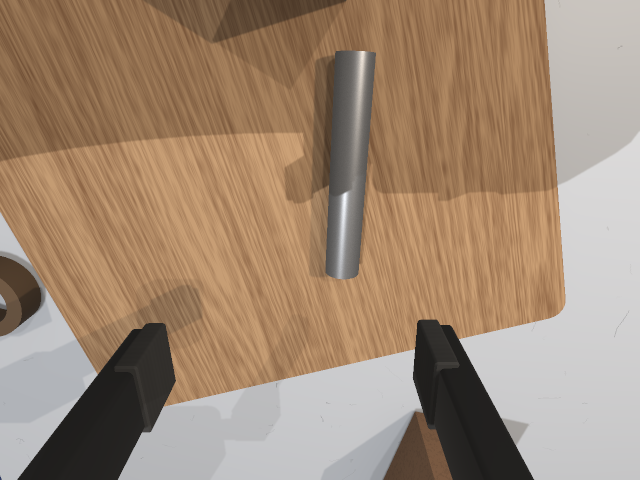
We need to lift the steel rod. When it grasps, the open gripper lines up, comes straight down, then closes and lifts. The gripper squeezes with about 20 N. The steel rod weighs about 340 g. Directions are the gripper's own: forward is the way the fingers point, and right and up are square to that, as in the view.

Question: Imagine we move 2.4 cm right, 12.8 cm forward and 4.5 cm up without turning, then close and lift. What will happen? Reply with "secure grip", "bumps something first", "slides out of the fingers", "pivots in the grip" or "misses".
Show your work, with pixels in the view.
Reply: Open fingertips: (282, 143) and (414, 141)
Their height above the table: 1.0 cm
Way in: clear.
The fingers overlap it by 1.1 cm from their tips.
Width at the pads: 2.1 cm
Once gripped, the pads press on it head-on.
Weight: about 340 g
Center of mass: (348, 172), 1.7 cm horizontally from the middle of where it's gripped
The pads can hold that.
Answer: secure grip

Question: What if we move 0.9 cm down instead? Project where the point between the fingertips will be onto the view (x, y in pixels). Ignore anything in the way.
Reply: (293, 374)

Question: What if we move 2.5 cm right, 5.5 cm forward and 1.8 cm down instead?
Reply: (358, 308)
